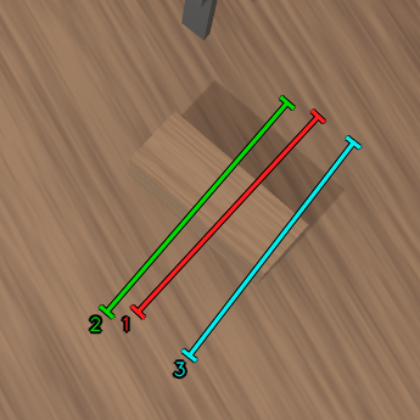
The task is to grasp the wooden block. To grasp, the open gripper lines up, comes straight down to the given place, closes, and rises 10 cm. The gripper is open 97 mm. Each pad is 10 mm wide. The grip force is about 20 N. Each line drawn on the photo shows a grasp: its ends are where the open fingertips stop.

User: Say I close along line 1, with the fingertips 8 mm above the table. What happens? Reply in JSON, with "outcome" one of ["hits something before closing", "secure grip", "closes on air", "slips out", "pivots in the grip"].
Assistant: {"outcome": "secure grip"}
